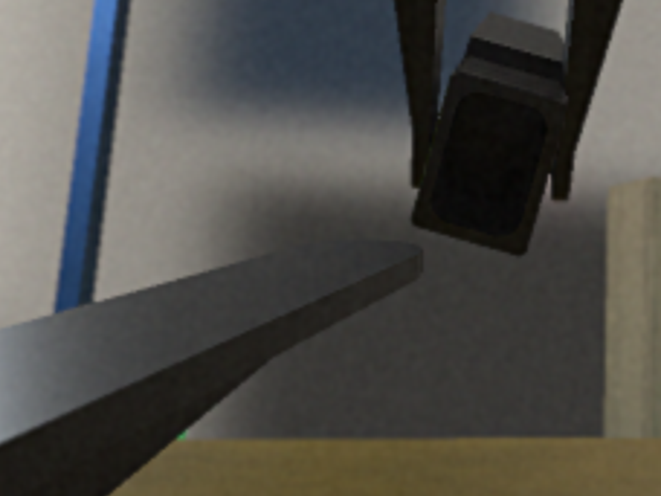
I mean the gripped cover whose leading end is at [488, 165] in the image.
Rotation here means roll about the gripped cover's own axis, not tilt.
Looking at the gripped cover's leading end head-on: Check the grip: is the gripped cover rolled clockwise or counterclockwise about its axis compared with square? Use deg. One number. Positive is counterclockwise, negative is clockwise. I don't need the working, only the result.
-11
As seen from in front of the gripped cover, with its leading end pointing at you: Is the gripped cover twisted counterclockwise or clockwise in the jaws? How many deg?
Clockwise, 11°
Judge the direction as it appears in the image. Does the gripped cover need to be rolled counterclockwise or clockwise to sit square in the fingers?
Counterclockwise
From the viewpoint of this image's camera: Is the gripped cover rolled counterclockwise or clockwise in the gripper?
Clockwise
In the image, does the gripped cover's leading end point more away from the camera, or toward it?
Toward
